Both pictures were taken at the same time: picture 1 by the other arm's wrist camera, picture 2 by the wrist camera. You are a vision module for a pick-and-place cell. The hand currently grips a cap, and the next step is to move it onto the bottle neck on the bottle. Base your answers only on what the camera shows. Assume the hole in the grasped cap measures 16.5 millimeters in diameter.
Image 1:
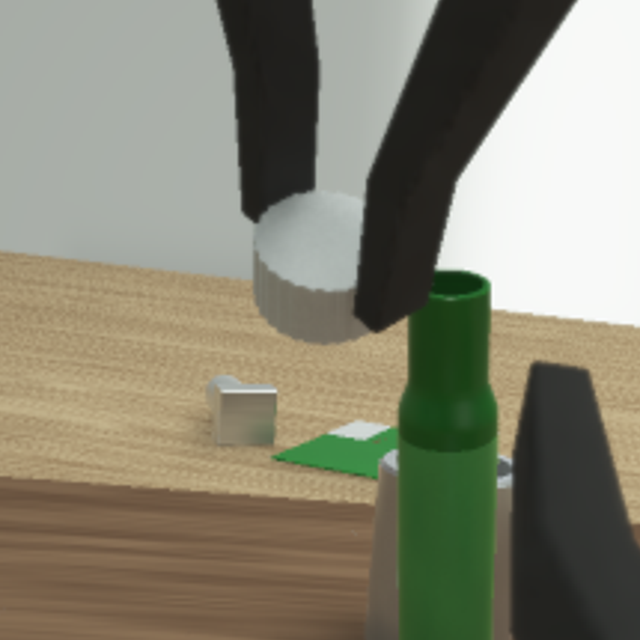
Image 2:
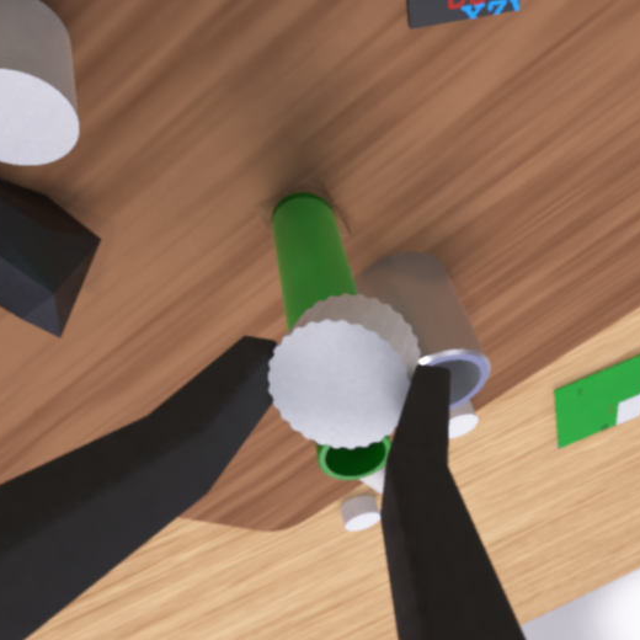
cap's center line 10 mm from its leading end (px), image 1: (326, 249)
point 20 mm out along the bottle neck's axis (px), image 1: (451, 177)
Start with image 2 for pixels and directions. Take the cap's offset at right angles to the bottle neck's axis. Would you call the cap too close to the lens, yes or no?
Yes
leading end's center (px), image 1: (323, 293)
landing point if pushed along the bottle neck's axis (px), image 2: (349, 329)
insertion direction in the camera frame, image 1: [-0.03, 0.91, 0.41]
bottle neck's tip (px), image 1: (449, 282)
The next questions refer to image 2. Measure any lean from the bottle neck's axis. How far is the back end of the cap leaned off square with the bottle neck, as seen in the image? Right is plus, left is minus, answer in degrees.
-18.2°
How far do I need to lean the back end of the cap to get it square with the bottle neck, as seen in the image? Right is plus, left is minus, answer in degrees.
18.2°
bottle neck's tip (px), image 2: (356, 455)
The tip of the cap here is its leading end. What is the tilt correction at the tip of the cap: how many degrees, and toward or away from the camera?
17.7° toward the camera
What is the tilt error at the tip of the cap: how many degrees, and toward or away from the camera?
17.7° away from the camera
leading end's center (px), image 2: (356, 355)
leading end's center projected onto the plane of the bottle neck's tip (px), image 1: (324, 336)
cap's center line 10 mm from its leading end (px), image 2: (342, 380)
